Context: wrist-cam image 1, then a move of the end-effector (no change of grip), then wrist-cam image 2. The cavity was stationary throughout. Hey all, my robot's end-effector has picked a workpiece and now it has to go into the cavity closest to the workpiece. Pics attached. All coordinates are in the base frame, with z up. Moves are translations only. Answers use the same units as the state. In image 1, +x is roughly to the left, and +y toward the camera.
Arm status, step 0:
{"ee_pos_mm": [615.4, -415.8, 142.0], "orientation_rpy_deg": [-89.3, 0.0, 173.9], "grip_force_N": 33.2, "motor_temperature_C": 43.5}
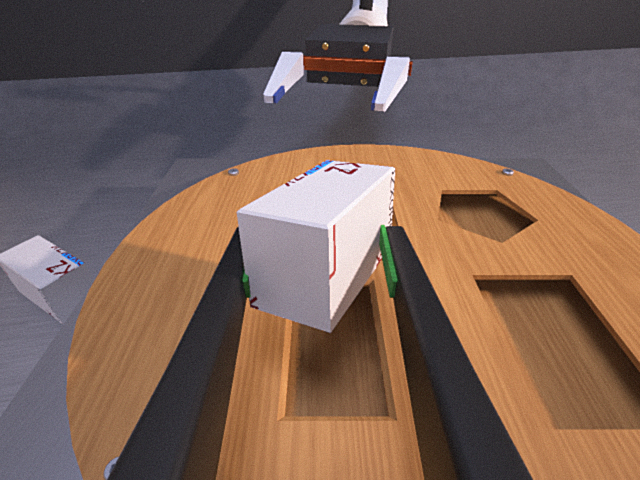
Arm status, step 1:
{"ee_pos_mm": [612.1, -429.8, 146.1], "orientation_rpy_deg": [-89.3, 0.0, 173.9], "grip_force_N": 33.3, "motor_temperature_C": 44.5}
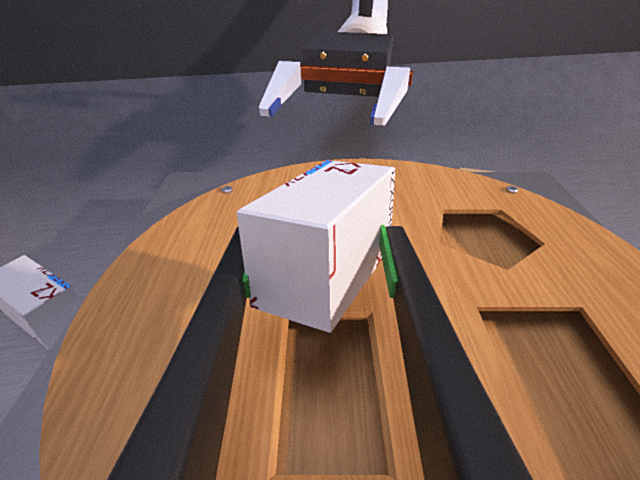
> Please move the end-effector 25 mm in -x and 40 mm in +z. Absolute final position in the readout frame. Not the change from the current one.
[587.1, -429.8, 186.1]
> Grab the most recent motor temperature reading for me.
44.5 C
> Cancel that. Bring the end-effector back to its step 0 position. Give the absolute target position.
[615.4, -415.8, 142.0]
